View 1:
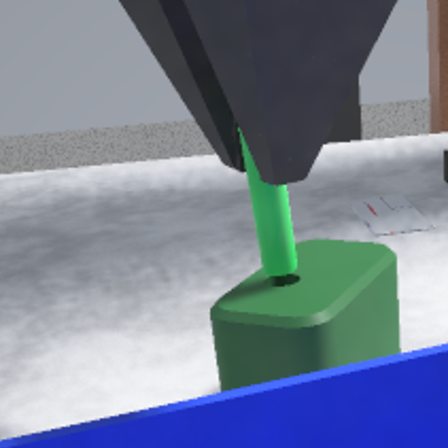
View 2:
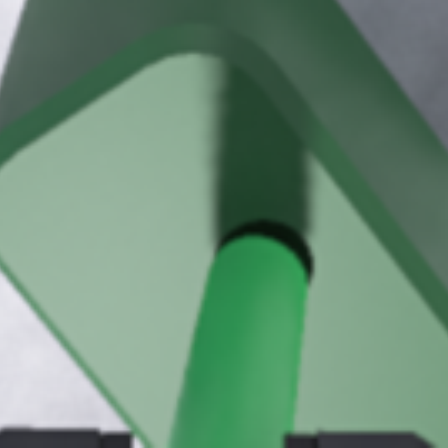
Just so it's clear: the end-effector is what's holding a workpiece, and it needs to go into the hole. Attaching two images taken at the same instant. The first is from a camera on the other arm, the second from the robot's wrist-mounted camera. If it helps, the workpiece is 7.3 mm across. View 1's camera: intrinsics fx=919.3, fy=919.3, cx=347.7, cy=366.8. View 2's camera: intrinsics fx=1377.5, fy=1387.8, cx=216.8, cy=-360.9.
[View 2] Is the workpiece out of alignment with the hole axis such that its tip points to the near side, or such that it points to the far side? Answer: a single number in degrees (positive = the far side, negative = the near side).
6.5
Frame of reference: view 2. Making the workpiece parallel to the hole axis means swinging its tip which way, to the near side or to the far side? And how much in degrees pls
6.5° to the near side
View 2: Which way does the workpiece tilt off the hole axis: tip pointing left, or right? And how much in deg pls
6.5° right
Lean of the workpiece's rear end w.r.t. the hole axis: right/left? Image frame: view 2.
left
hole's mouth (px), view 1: [282, 280]
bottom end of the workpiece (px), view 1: [279, 267]
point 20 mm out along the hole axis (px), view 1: [273, 186]
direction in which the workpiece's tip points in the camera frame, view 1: [0.09, 0.82, 0.57]
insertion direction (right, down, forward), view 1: [0.06, 0.90, 0.43]
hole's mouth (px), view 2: [263, 266]
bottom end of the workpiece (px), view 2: [256, 286]
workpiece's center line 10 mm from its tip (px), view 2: [242, 370]
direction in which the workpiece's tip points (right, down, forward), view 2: [0.12, -0.08, 0.99]
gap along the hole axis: 3 mm
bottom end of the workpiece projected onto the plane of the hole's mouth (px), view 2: [255, 259]
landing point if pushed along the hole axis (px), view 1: [281, 281]
